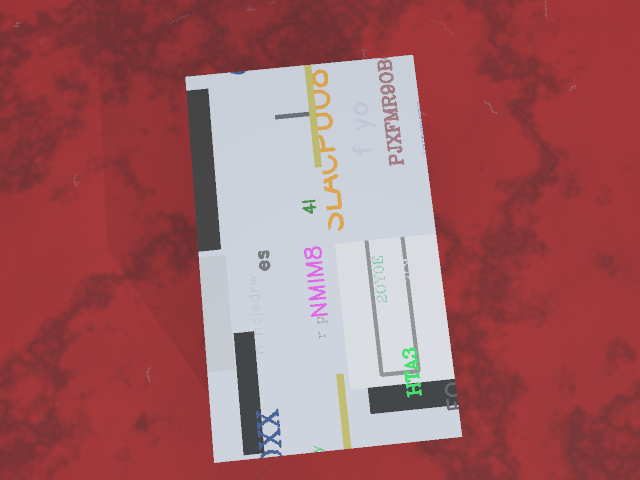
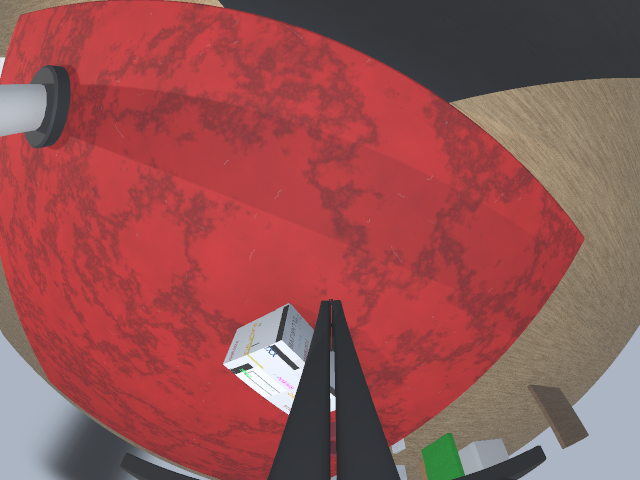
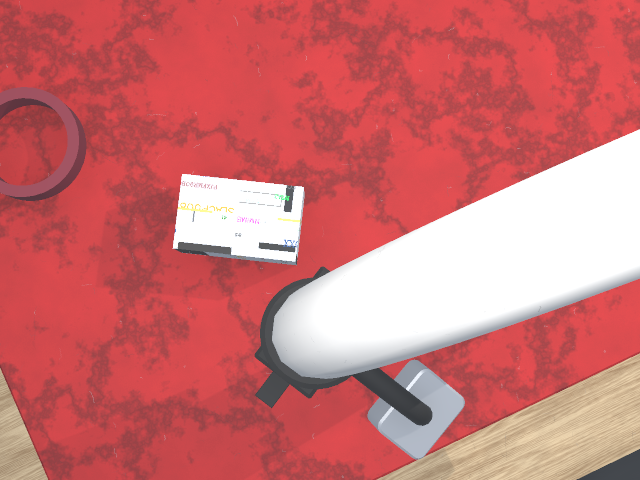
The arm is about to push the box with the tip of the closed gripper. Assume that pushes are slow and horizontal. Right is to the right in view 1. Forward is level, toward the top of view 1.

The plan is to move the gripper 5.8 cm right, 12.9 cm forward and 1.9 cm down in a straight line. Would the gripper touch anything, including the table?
No.
